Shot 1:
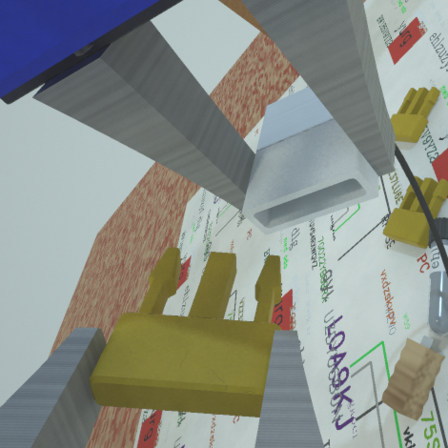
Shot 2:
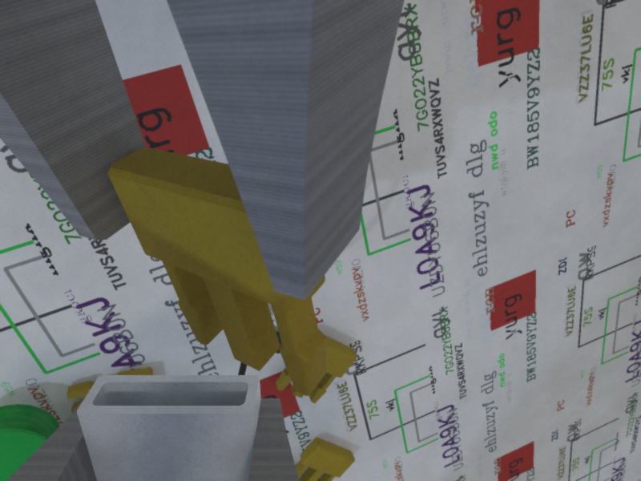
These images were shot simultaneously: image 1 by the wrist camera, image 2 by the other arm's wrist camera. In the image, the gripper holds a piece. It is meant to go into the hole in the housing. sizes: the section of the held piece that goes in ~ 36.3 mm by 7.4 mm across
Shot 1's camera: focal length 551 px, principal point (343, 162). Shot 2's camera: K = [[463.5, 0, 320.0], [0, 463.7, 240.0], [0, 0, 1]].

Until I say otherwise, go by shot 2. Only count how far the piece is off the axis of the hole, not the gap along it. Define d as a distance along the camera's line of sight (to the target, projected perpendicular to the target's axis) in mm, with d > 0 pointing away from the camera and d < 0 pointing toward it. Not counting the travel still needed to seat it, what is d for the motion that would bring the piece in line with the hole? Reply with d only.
12.8
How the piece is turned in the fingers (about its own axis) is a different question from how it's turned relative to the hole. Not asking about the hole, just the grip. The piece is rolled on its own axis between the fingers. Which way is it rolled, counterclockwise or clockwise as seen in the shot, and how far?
Clockwise, 4°
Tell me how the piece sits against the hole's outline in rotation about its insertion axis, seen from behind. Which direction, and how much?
Clockwise, 35 degrees
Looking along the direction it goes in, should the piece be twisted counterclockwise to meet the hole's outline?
Yes.
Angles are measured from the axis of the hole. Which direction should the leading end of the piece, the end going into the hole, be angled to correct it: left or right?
left
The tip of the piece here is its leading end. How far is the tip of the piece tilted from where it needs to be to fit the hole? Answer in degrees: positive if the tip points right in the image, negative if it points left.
+11°
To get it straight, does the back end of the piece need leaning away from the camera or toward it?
Away from the camera
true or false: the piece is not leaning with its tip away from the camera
false
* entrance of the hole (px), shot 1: (308, 204)
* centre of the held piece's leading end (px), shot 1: (224, 260)
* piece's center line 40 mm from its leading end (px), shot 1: (186, 378)
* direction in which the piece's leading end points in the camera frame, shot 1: [0.03, -0.53, 0.85]
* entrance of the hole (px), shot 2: (172, 393)
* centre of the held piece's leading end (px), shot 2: (258, 354)
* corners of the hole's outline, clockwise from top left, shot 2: (104, 381), (249, 381), (244, 405), (90, 405)
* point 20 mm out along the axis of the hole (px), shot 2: (160, 327)
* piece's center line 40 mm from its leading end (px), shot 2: (206, 201)
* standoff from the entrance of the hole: 17.2 mm
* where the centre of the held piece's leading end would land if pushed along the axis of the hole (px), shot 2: (262, 412)
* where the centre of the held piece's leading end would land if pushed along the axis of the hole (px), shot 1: (235, 214)
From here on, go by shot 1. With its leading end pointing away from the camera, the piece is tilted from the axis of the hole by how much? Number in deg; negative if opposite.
+14
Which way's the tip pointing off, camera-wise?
Away from the camera.
